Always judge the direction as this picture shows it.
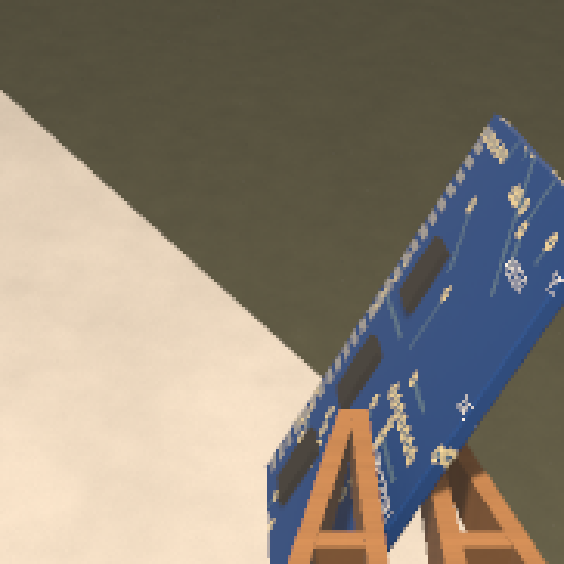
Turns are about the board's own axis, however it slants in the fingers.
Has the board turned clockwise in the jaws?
Yes
